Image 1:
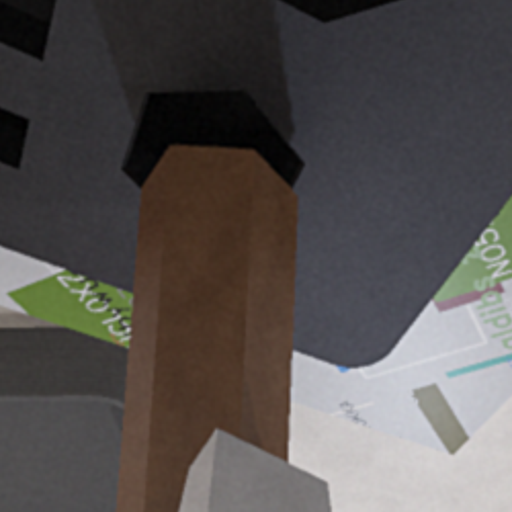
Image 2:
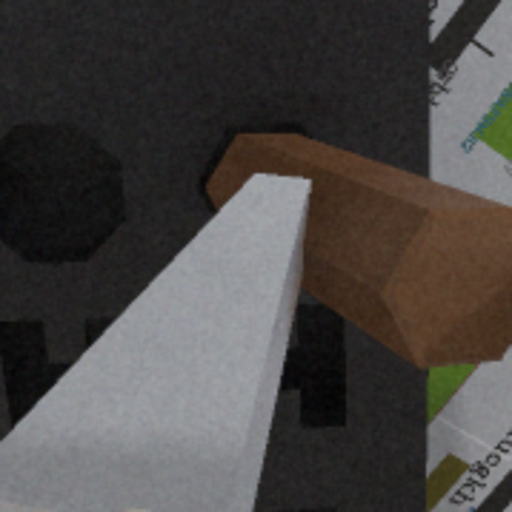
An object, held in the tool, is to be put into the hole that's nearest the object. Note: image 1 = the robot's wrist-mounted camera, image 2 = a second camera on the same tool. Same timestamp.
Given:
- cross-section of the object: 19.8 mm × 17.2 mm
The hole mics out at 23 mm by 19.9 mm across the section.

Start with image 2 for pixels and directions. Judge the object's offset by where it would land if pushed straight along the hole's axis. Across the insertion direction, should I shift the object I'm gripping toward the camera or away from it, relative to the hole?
I should shift it away from the camera.
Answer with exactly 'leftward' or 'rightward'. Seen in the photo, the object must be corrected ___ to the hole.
rightward
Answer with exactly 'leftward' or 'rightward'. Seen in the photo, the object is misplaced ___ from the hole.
leftward
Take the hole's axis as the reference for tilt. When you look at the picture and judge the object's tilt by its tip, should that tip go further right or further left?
The tip should go further right.
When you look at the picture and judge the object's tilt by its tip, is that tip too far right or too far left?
The tip is too far left.
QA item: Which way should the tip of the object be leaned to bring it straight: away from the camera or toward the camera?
The tip should be leaned 5° toward the camera.
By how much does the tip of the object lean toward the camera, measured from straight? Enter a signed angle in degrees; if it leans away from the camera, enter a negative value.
-5°
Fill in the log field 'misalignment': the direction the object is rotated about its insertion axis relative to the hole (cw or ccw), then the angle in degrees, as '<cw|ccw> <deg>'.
cw 6
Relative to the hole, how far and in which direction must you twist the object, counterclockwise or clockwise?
Twist it 6° counterclockwise.
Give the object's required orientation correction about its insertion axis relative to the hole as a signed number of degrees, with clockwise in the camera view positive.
-6°
